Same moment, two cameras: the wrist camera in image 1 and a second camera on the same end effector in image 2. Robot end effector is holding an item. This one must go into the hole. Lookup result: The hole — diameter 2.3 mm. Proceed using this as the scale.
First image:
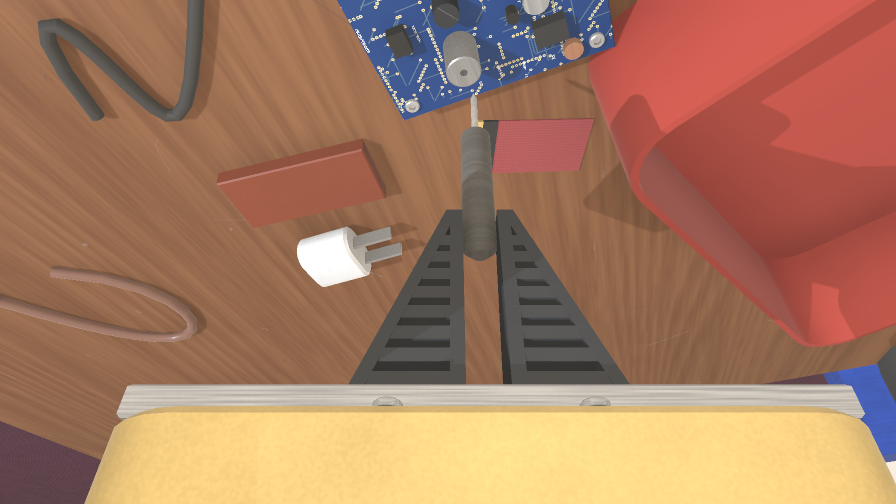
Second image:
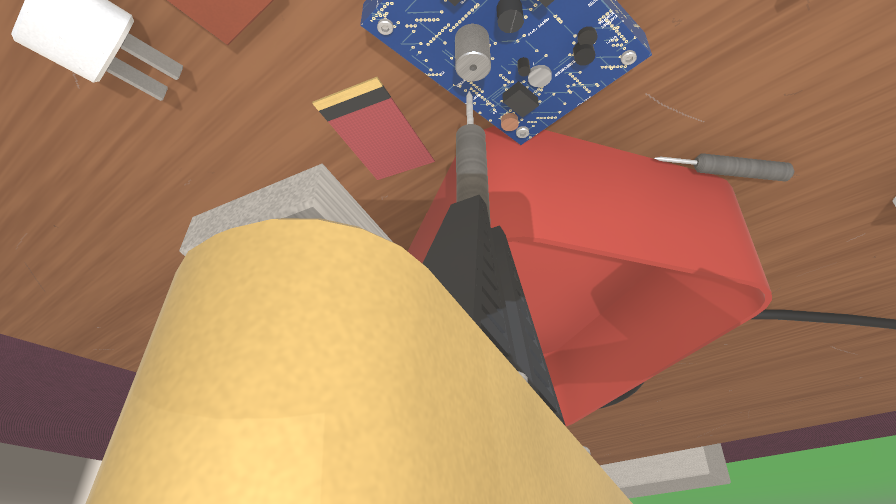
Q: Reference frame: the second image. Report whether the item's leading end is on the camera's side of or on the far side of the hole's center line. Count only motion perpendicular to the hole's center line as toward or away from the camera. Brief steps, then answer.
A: The second image: tip at [469, 91], hole at [473, 67]
The first image: tip at [473, 93], hole at [463, 72]
Let g be the gap along the axis, d the offset away from the second image's camera, and s the offset to the right in the second image
s ≈ -1.5 mm
In the second image it looks 6.6 mm out along the axis: 0.62 g + 0.79 d + 0.01 s = 6.6
In the first image it looks 1.8 mm across the axis (right is positive): 0.85 d + 0.53 s = 1.8
Solving: g = 6.8 mm, d = 3.1 mm
Final answer: Far side

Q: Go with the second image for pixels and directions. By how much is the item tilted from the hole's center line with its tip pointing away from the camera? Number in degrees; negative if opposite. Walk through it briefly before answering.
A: If it were straight, the item would be seen about 40° from end-on
It's seen about 35° from end-on
Its rear end leans 40 - 35 = 5° towards the camera, so its tip points away from the camera
Final answer: 5

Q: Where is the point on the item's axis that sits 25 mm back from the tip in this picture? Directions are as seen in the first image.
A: [475, 148]

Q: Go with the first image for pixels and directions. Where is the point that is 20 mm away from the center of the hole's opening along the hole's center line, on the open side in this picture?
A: [470, 115]

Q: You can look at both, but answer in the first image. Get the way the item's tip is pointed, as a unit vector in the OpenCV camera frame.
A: [0.00, -0.77, 0.64]

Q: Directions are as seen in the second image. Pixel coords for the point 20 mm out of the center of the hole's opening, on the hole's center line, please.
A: [475, 113]

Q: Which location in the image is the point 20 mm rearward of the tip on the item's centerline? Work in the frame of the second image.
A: [470, 134]

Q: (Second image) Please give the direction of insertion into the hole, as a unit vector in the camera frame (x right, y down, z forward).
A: [-0.01, -0.83, 0.56]

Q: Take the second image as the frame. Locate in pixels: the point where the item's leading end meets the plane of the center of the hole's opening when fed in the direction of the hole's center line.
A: [468, 76]

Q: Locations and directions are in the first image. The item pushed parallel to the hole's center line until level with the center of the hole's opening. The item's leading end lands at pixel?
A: [471, 79]

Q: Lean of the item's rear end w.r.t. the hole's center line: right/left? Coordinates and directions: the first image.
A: Left

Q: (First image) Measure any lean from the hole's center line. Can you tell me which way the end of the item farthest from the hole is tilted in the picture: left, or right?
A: Left
